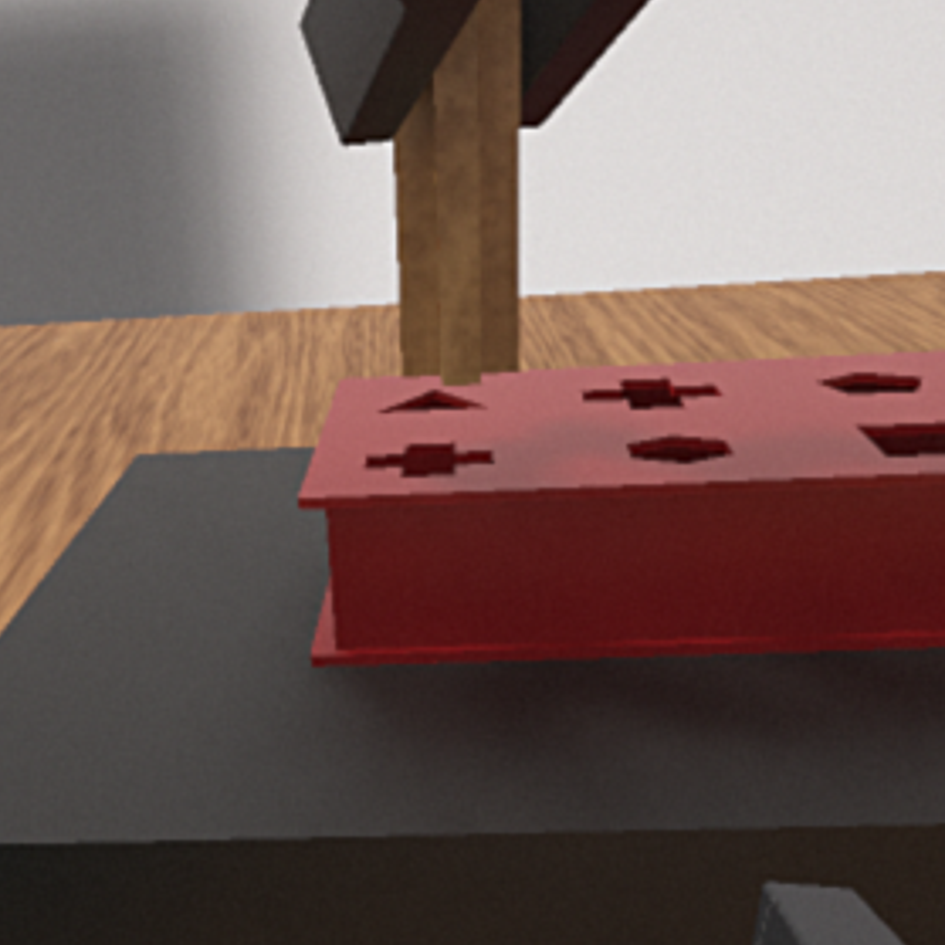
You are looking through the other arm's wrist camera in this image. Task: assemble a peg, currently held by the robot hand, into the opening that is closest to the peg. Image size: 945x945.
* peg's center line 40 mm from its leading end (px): (454, 66)

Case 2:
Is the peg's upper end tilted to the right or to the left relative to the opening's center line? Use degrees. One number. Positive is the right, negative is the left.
+0.6

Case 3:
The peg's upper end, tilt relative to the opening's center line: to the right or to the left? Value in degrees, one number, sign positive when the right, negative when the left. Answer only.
+0.6

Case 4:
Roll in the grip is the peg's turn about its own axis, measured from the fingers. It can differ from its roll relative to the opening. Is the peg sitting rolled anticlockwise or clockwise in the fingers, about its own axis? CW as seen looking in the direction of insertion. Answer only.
clockwise

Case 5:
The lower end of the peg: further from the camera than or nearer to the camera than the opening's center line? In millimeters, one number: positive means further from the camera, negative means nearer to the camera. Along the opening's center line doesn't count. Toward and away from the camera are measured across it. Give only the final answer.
-2.8
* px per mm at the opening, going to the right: 6.7
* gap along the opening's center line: 13.6 mm
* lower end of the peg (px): (460, 370)
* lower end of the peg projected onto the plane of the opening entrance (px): (462, 462)
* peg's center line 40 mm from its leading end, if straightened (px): (450, 66)
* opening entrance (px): (429, 459)
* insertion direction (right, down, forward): [0.06, 0.90, 0.43]
